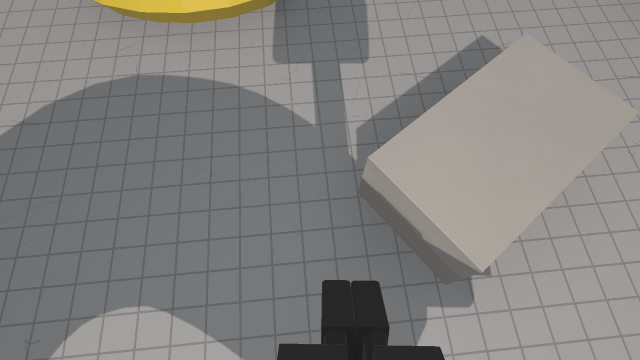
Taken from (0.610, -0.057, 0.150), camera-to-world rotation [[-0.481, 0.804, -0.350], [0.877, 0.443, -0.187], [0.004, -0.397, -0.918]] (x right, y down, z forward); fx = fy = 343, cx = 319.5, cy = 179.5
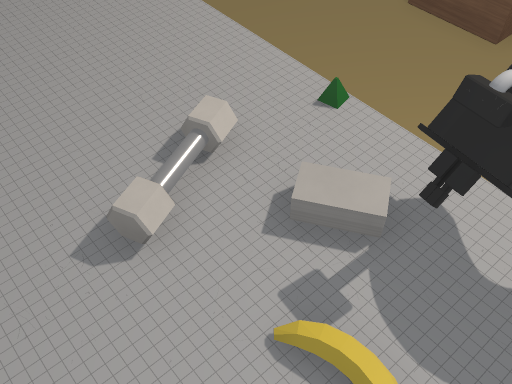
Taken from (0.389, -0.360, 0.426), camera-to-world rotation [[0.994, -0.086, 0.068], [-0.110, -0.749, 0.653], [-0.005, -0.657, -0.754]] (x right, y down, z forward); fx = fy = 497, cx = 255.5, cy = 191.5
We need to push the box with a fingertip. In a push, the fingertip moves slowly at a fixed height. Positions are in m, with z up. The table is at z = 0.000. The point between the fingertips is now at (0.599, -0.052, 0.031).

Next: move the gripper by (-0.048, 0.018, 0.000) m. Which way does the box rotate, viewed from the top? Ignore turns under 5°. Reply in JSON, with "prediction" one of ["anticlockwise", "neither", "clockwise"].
{"prediction": "neither"}
